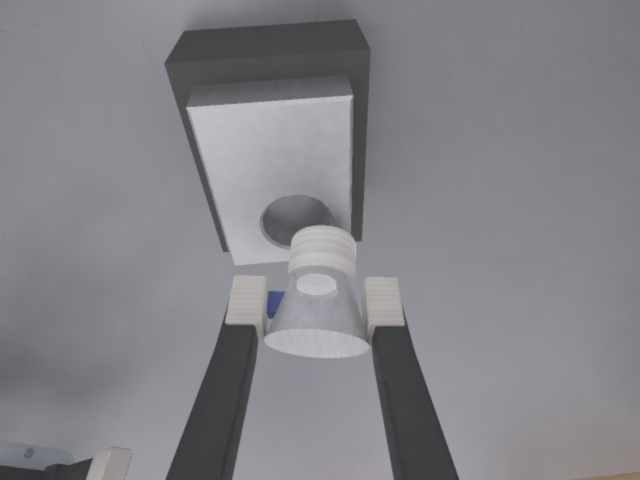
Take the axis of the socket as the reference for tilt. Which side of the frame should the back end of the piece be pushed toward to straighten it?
Right

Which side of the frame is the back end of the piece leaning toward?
Left

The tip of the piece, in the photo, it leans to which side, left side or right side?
right

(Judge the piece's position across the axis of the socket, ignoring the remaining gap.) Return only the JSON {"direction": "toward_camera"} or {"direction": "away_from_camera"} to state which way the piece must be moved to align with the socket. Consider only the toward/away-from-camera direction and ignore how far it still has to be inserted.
{"direction": "toward_camera"}

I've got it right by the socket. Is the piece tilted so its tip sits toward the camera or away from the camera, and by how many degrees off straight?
Tip toward the camera, 16°

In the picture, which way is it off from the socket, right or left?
right
